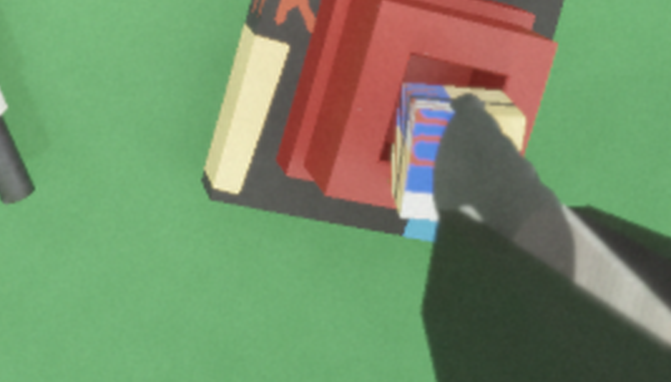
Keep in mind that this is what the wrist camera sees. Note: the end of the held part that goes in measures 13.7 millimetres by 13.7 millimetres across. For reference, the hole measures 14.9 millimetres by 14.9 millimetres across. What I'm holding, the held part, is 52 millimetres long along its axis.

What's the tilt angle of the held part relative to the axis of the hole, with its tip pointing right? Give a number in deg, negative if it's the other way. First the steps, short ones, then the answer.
Tip at [444, 135]
30 mm back along its center line: [487, 210]
If it were straight, that would be at [539, 214]
The difference has a component of 50.2 px left
At about 8.21 px/mm, that's 50.2 / 8.21 = 6.1 mm
Its rear end leans asin(6.1 / 30) = 12° that way, so its tip points right
Answer: 12
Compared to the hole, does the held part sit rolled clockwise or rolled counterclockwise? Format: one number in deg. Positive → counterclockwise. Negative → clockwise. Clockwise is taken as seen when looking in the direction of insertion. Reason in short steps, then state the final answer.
Across its tip, its midline runs from [397, 131] to [490, 139]
Matched to the hole, that would run from [399, 123] to [489, 147]
So it's rolled about 10° counterclockwise
Answer: 10
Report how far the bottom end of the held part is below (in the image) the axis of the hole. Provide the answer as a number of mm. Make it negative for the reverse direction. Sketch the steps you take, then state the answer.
Tip at [444, 135], hole at [445, 119]
Gap along the axis ≈ 1.5 mm
Pushed straight in, it lands at [440, 132]
Its miss has a component of 13.2 px down in the image
Scale that way ≈ 7.14 px/mm
Offset = 13.2 / 7.14 = 1.8 mm
Answer: 1.8
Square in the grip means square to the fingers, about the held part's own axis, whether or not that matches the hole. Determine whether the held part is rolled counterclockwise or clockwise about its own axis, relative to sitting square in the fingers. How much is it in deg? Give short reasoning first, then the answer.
Across its tip, its midline runs from [397, 131] to [490, 139]
Square in the fingers, that would run from [397, 133] to [491, 137]
So it's rolled about 2° clockwise
Answer: Clockwise, 2°
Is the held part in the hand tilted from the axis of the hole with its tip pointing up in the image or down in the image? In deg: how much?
Down, 1°
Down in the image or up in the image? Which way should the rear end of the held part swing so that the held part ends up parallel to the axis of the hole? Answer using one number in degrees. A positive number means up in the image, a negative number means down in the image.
-1
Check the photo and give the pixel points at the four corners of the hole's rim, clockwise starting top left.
[411, 54], [508, 77], [476, 179], [379, 161]
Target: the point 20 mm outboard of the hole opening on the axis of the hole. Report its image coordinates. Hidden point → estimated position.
[504, 165]
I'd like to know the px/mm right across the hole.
6.8
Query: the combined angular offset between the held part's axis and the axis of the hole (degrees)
12°
